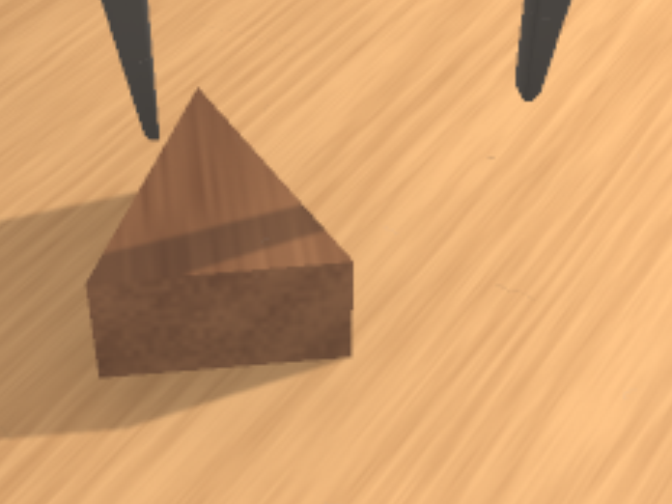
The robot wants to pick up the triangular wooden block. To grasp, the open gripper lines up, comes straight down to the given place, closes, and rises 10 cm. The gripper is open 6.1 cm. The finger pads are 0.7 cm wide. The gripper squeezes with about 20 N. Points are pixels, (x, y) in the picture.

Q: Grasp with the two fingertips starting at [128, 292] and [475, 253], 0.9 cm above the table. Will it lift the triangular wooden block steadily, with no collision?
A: No
